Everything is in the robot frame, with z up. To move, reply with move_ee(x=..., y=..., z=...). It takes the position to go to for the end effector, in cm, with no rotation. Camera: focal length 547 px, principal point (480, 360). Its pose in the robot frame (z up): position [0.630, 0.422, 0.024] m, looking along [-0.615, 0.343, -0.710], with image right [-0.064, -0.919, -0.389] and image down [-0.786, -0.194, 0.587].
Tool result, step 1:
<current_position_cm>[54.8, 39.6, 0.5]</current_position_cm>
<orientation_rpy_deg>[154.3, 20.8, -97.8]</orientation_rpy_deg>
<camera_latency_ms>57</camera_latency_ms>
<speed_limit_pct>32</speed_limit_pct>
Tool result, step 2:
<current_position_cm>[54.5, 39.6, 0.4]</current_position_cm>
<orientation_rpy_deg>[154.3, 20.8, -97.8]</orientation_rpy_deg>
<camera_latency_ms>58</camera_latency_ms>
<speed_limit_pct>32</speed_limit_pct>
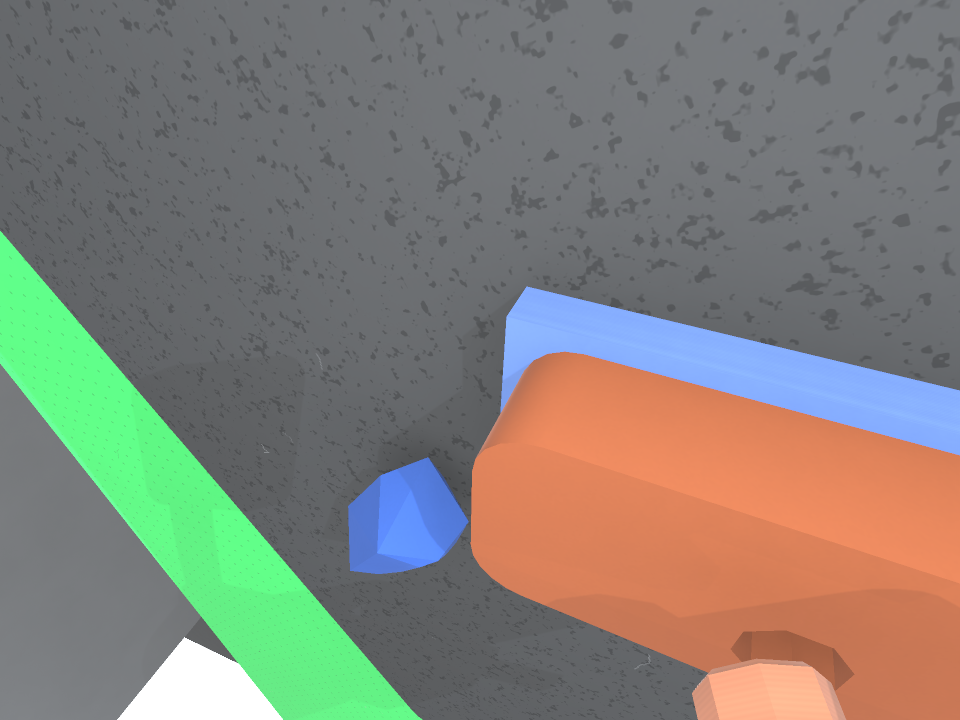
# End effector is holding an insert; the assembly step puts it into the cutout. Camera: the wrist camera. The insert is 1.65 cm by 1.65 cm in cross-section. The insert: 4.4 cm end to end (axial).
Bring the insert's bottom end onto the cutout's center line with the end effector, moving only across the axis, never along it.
move_ee(x=52.7, y=38.7, z=0.4)
